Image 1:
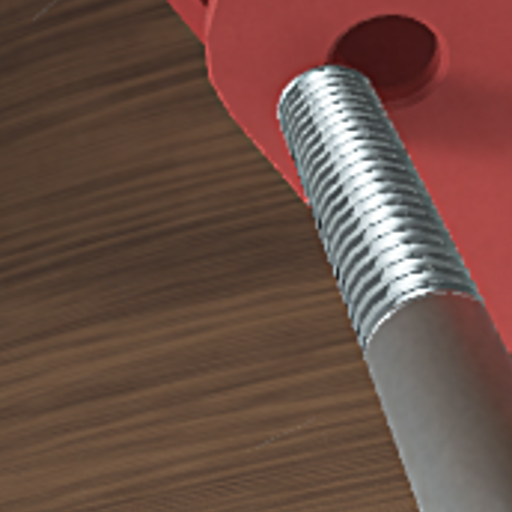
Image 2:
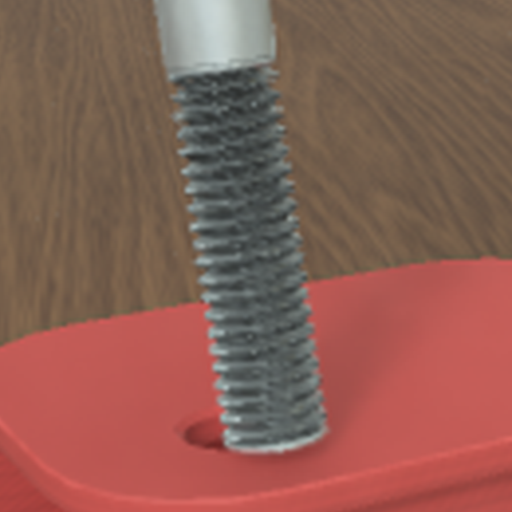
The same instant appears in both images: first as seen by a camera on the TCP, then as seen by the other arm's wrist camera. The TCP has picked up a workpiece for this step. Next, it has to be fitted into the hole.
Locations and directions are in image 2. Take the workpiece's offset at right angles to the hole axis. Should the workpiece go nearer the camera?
No
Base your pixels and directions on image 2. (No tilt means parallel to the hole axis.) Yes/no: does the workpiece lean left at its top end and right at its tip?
yes
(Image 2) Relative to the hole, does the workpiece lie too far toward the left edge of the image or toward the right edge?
It lies too far toward the right edge.
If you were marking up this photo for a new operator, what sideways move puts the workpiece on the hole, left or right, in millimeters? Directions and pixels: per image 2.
Left, 4 mm
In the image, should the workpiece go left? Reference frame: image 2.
Yes
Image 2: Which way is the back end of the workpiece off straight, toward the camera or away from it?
Away from the camera, by 7°.
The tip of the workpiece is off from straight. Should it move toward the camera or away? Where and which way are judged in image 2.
away
